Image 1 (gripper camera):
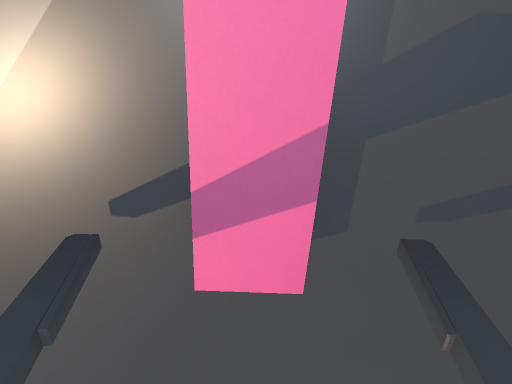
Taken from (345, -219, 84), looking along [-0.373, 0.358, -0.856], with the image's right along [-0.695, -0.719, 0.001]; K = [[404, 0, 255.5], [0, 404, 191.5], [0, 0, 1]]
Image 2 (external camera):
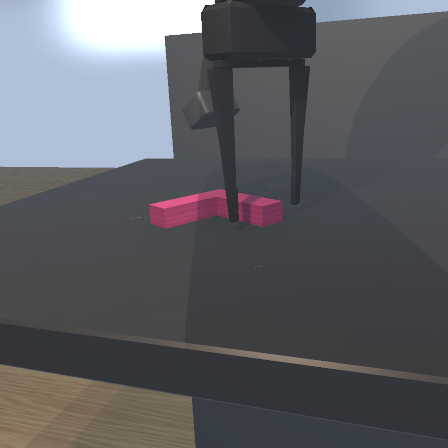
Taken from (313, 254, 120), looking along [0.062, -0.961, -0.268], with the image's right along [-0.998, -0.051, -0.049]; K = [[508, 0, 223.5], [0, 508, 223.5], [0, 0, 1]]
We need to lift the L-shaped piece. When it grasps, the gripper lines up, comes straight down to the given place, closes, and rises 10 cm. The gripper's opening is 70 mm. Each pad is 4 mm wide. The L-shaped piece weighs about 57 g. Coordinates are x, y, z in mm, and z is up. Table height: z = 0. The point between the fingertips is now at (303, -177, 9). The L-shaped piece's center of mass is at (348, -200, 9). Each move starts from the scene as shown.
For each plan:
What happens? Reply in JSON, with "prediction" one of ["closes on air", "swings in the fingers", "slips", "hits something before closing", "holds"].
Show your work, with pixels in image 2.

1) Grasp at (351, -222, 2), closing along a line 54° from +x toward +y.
Open fingertips: (191, 217) and (237, 201)
Their height above the table: 2 mm
Way in: a finger hits the L-shaped piece at (190, 201).
Answer: {"prediction": "hits something before closing"}

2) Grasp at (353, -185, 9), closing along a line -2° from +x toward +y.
Open fingertips: (171, 213) and (249, 211)
Their height above the table: 9 mm
Way in: a finger hits the L-shaped piece at (250, 201).
Answer: {"prediction": "hits something before closing"}

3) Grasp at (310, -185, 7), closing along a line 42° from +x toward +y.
Open fingertips: (227, 220) and (285, 205)
Their height above the table: 7 mm
Way in: clear.
The fingers overlap it by 11 mm from their tips.
Width at the pads: 24 mm
Once gripped, the pads press on it head-on.
Weight: about 57 g
Center of mass: (217, 207), 41 mm horizontally from the middle of where it's gripped
The pads can hold that.
Answer: {"prediction": "holds"}
